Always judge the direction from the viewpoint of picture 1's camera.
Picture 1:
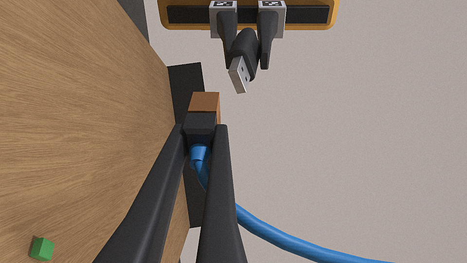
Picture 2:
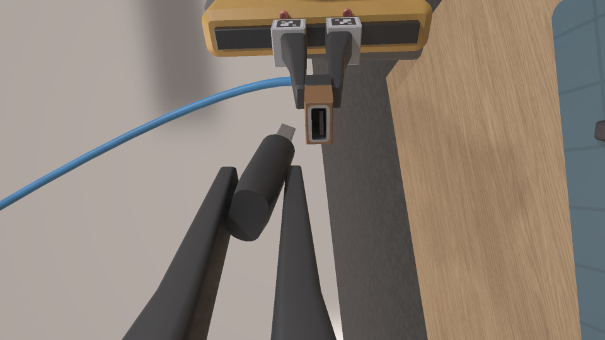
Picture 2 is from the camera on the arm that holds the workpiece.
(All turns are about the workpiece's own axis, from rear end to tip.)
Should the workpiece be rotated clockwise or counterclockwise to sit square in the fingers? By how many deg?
clockwise, 20°

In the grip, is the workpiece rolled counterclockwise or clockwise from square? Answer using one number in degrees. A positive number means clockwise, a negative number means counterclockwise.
-20
